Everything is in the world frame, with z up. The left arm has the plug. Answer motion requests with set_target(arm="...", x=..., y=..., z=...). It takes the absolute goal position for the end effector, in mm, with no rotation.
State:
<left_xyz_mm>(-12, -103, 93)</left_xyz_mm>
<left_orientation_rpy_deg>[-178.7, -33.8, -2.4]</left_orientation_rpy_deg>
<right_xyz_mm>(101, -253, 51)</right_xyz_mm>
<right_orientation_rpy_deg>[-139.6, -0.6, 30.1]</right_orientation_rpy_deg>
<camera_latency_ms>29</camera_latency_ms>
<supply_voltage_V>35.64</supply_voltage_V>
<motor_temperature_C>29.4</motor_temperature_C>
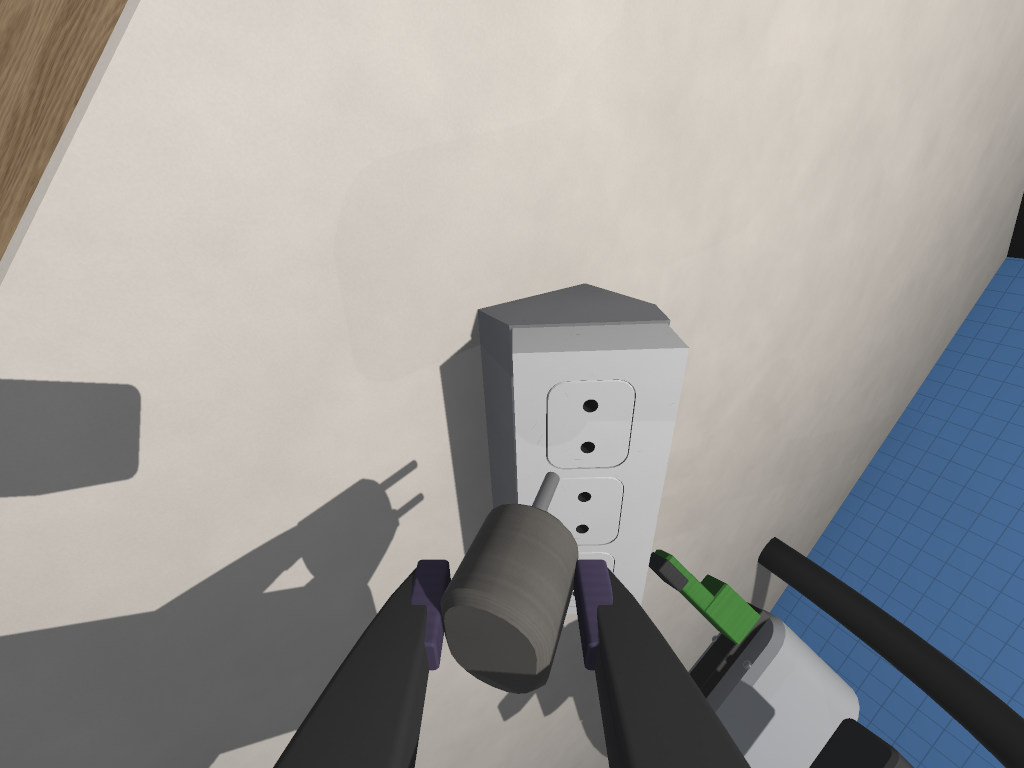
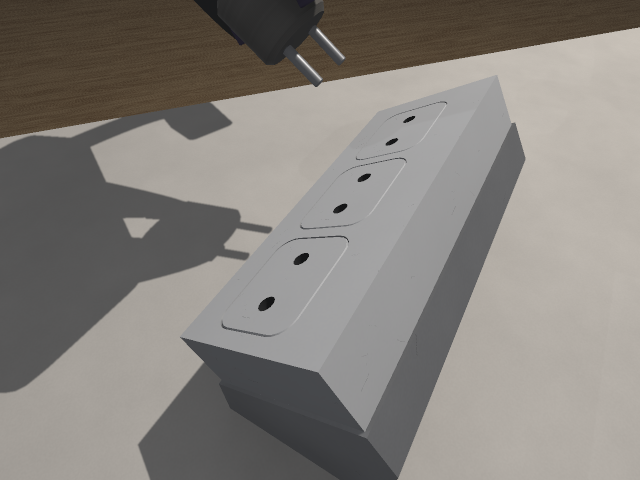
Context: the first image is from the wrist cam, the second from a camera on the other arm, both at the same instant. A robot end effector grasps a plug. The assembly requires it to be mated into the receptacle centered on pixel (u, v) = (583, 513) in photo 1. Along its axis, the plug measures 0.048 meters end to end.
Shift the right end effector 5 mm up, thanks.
set_target(arm="right", x=101, y=-253, z=56)
